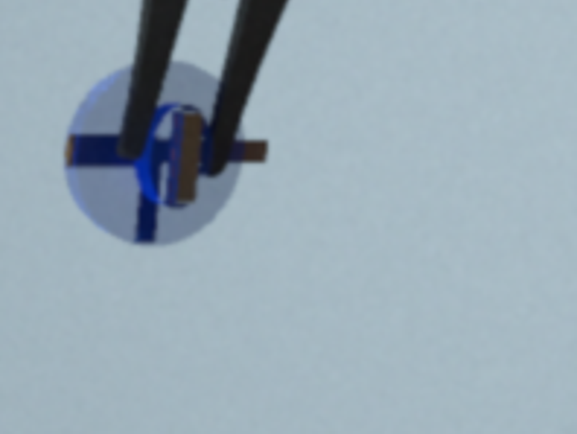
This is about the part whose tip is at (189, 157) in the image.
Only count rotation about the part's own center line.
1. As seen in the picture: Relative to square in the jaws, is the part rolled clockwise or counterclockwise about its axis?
Counterclockwise
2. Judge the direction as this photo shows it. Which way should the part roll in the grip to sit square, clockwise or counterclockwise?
Clockwise
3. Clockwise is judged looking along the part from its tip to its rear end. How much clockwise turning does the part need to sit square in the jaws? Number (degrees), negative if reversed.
14.0
